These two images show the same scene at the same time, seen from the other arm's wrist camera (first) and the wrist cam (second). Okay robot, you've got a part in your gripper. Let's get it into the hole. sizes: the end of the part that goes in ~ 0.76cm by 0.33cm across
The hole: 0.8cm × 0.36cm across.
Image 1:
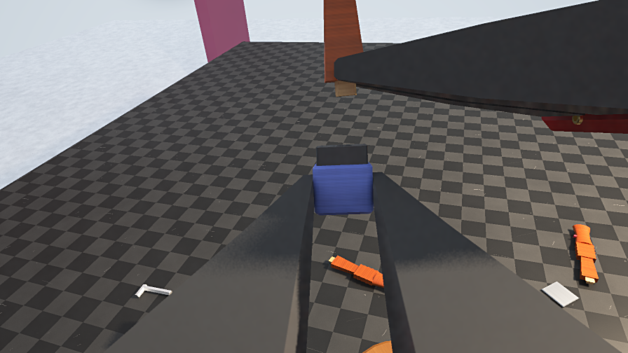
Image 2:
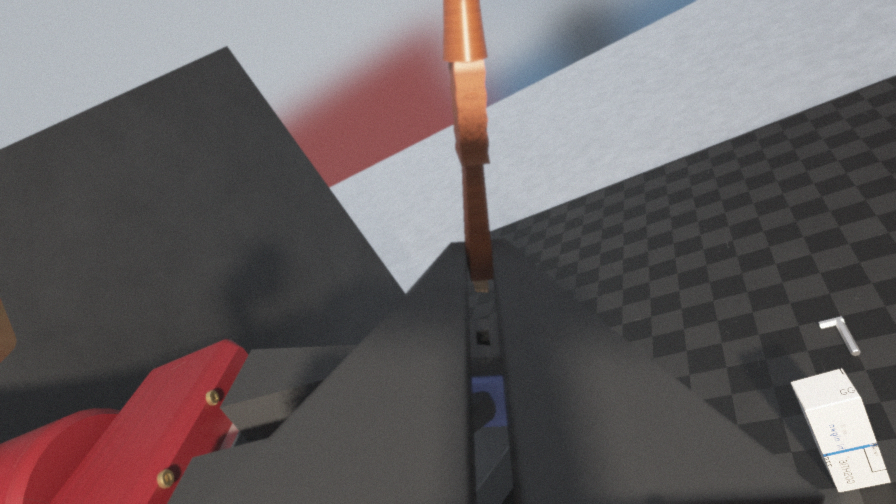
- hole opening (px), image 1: [341, 145]
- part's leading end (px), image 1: [346, 95]
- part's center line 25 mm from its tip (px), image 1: [340, 23]
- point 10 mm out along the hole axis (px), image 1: [340, 117]
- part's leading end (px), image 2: [480, 286]
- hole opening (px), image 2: [483, 337]
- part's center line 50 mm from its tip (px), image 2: [467, 89]
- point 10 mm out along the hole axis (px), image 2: [481, 306]
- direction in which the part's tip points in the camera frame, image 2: [0.08, 0.91, 0.40]
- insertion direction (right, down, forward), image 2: [0.08, 0.89, 0.44]
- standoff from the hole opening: 17.8 mm
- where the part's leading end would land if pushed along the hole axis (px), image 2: [484, 342]
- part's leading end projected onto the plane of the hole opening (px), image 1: [348, 145]

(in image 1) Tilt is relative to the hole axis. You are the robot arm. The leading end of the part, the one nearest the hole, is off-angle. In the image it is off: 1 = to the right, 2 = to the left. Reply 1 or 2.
1

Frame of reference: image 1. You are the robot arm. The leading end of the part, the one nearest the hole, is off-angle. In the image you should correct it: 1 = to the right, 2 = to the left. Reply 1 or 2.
2

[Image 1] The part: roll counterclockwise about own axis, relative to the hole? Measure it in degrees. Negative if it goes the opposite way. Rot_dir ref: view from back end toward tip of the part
6

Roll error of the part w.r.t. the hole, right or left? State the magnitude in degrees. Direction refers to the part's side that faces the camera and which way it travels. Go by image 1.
right, 6 degrees

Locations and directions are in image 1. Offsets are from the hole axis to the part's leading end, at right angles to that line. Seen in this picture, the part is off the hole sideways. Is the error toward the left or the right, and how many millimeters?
Toward the right, 2.5 mm

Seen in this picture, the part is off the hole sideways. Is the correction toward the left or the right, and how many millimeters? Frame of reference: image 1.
Toward the left, 2.5 mm

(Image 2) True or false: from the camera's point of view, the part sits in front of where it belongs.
True

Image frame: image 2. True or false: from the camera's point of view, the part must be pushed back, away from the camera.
True
